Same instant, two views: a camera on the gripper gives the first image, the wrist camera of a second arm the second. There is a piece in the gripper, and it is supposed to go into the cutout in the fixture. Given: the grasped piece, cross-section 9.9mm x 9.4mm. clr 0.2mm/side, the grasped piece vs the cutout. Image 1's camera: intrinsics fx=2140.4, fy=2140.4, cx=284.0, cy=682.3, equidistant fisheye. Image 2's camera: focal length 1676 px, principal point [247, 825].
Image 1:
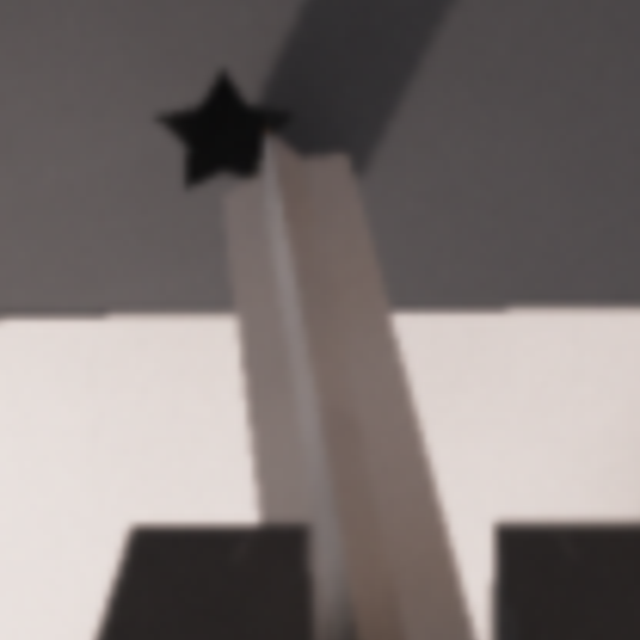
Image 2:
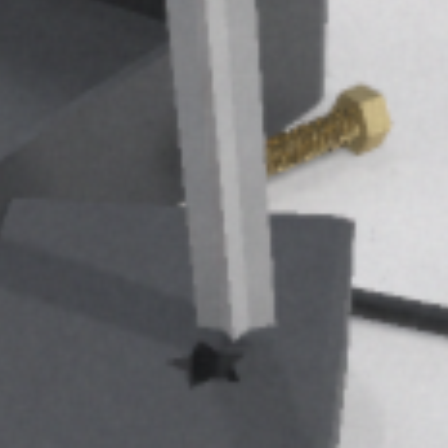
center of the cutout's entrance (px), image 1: [224, 135]
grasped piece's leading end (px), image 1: [291, 192]
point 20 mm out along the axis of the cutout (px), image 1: [219, 252]
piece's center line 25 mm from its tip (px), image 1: [317, 326]
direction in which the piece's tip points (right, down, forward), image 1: [-0.06, -0.55, 0.83]
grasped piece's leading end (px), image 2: [238, 321]
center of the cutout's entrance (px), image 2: [208, 364]
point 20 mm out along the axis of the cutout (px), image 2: [205, 218]
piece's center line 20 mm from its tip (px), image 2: [225, 166]
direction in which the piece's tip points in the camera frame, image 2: [0.07, 0.69, 0.72]
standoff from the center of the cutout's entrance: 3.3 mm
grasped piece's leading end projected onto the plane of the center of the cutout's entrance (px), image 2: [238, 343]
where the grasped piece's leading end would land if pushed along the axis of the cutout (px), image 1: [291, 174]
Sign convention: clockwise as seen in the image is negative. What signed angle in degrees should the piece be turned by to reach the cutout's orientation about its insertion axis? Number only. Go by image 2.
-18
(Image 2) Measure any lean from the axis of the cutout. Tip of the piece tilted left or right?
Right
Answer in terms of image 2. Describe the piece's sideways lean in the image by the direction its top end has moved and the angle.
Left, 4°
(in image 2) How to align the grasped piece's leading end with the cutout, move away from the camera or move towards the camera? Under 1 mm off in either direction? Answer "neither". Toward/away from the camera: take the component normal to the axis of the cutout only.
towards
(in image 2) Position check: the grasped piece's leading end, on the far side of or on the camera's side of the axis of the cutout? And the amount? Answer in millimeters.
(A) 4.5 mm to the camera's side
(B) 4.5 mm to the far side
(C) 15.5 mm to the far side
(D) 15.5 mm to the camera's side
B
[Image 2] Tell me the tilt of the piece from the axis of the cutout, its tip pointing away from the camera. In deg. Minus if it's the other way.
-4
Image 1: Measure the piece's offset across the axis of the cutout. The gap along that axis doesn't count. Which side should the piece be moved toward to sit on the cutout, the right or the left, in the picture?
left
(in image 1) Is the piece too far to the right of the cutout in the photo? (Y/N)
Y
